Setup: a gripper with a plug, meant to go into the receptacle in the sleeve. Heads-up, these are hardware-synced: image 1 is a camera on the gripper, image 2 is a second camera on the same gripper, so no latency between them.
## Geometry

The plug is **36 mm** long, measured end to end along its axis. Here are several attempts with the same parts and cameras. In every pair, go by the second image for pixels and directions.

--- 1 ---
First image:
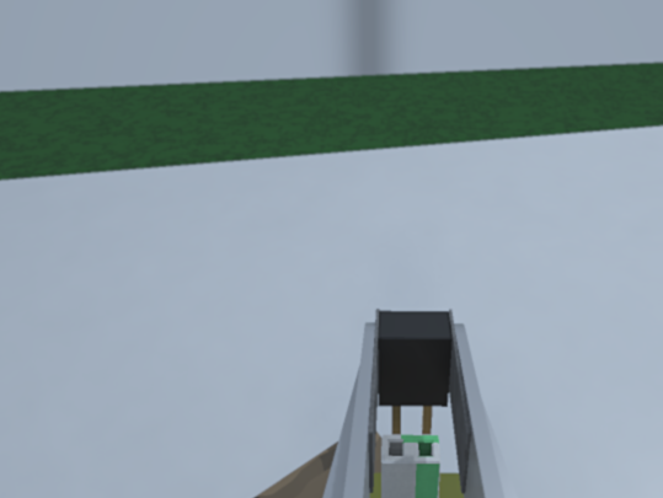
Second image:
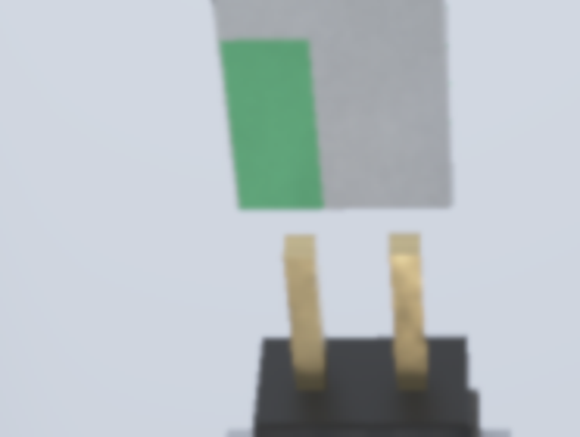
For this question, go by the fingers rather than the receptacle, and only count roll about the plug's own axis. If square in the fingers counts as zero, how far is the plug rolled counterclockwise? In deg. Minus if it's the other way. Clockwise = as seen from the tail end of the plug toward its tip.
0
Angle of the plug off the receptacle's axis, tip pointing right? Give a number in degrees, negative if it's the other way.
0
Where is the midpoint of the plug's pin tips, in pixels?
(351, 244)
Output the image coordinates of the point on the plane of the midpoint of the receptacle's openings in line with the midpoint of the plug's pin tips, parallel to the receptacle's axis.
(346, 175)
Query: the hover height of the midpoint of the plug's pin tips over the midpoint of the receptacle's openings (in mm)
6.8 mm

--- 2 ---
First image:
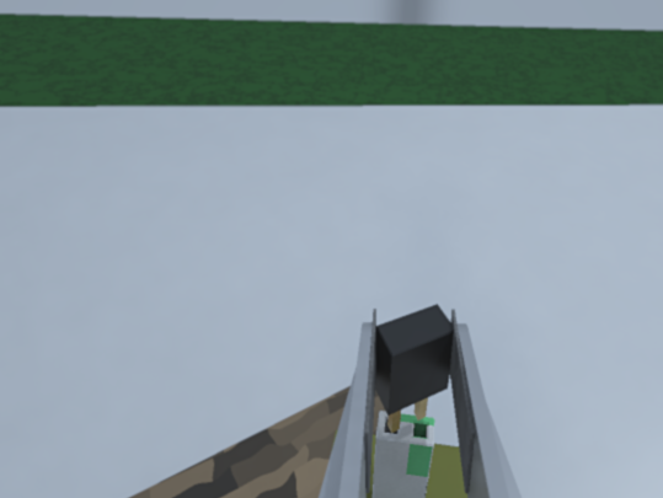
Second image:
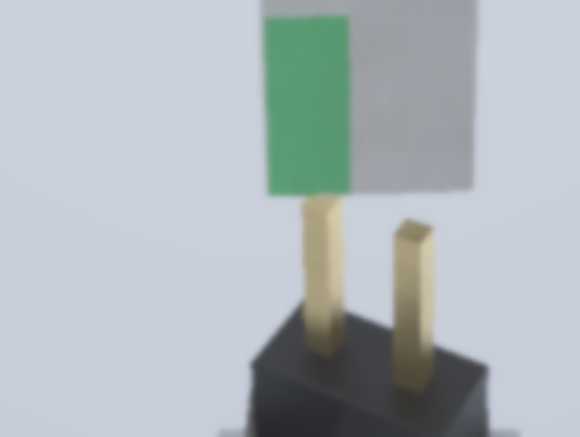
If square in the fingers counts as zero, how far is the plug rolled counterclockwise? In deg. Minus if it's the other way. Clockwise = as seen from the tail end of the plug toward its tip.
26
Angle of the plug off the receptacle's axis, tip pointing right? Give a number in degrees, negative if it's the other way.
0
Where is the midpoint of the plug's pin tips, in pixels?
(367, 214)
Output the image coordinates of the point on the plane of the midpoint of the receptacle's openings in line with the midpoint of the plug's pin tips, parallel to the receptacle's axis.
(366, 171)
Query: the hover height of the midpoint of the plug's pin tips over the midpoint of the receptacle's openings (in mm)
4.0 mm

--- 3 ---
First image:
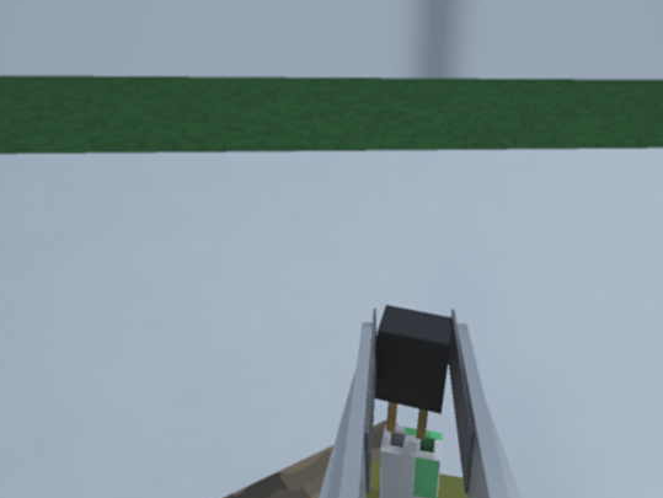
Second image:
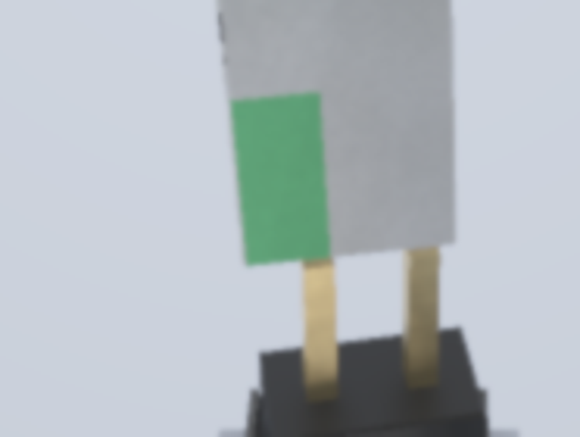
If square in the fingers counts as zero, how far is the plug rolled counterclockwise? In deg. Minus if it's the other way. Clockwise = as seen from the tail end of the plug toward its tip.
-12
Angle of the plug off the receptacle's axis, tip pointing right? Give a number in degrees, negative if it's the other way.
2
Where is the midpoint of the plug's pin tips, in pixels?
(369, 249)
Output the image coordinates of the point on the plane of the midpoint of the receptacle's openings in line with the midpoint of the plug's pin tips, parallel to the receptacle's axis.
(368, 218)
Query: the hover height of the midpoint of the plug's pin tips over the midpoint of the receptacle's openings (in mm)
3.1 mm

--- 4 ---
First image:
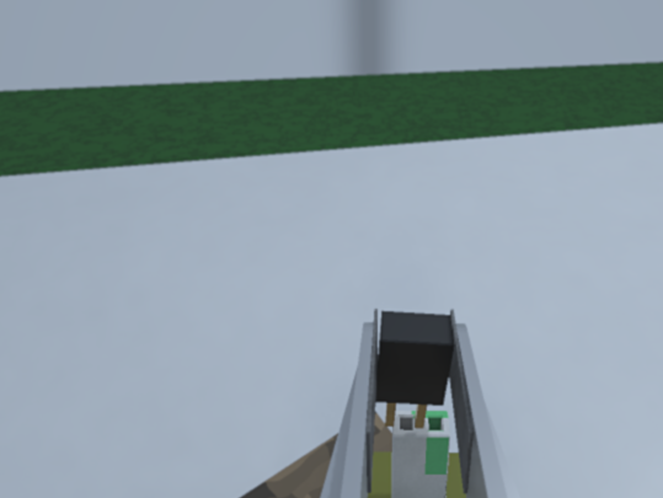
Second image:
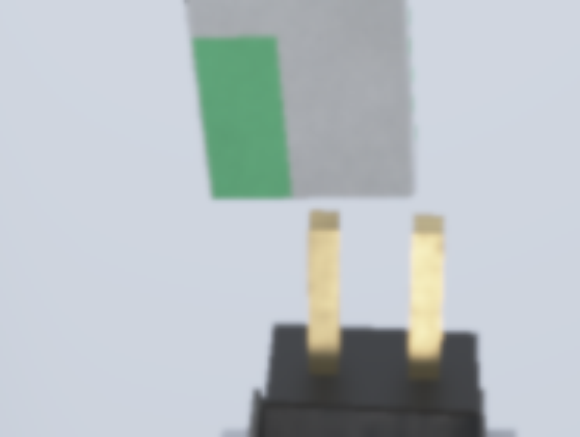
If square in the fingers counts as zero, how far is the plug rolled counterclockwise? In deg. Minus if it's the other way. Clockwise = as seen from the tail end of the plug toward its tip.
0
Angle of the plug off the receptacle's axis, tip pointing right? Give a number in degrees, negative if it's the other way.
4
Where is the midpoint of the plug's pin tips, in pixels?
(376, 222)
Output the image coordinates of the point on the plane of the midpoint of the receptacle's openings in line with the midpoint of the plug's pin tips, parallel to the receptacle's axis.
(374, 190)
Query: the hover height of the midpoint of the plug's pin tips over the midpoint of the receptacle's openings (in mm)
3.2 mm

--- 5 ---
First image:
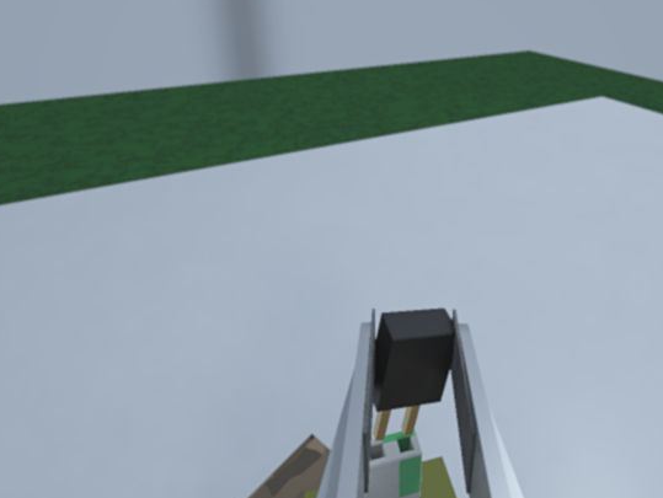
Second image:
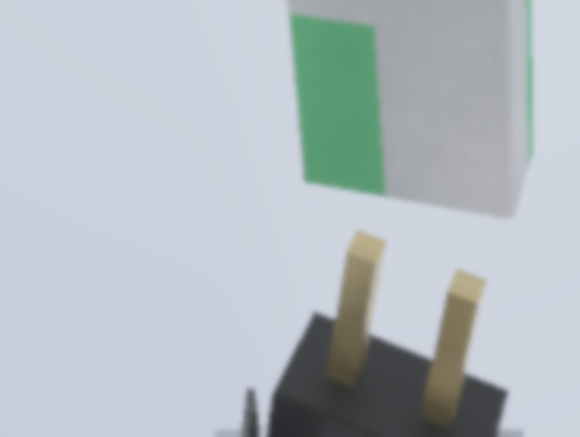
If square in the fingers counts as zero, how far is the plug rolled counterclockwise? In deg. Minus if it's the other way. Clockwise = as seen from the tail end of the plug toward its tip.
19
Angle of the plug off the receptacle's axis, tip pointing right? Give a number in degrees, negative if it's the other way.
10
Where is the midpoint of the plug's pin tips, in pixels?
(416, 265)
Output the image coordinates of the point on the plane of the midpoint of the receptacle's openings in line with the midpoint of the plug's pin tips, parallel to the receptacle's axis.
(412, 185)
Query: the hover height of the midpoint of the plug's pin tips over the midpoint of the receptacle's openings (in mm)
7.7 mm
